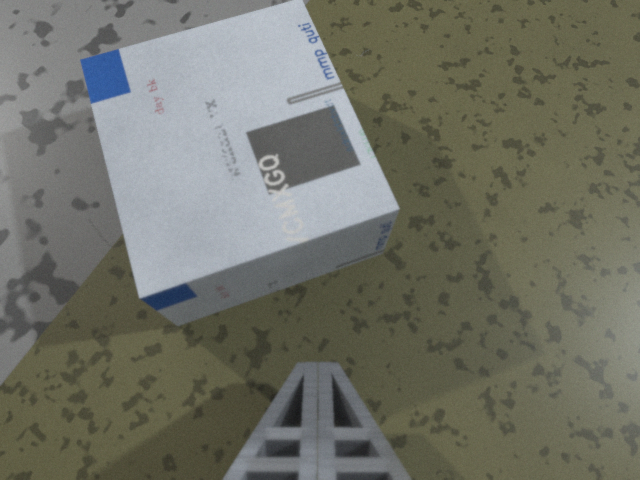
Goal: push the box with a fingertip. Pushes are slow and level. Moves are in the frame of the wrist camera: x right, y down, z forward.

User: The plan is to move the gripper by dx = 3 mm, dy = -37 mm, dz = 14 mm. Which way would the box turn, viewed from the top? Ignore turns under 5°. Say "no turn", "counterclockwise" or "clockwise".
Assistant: counterclockwise
